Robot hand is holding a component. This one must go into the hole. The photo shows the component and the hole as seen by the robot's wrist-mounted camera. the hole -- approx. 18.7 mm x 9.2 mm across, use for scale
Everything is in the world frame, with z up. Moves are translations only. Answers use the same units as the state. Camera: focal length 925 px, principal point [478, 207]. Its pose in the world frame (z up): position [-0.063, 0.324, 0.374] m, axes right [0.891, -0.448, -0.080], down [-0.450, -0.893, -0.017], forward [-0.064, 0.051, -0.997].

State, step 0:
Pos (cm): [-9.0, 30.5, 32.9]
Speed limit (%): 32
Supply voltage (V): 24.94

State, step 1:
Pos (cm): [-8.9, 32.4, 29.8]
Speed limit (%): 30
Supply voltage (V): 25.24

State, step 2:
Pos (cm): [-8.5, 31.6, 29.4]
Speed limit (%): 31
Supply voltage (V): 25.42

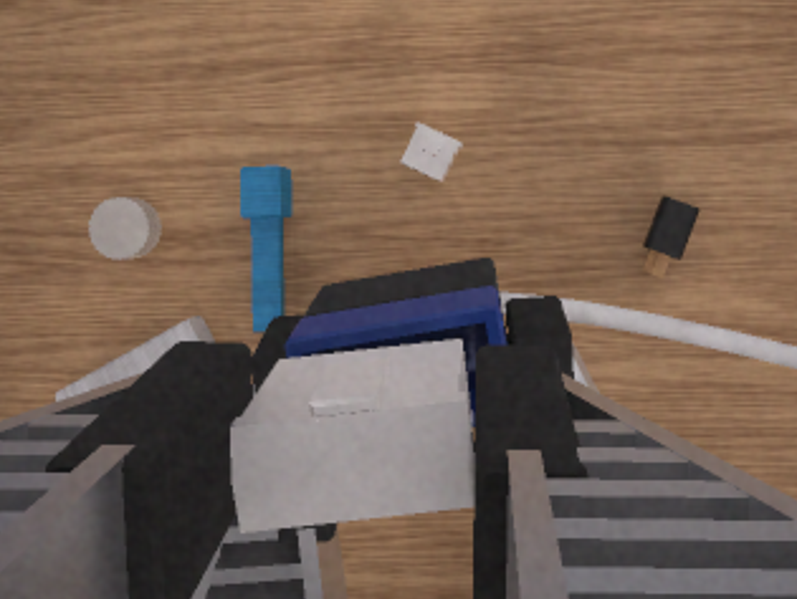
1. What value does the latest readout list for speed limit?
31%
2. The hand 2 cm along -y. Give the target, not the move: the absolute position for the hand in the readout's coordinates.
[-8.5, 29.6, 29.4]
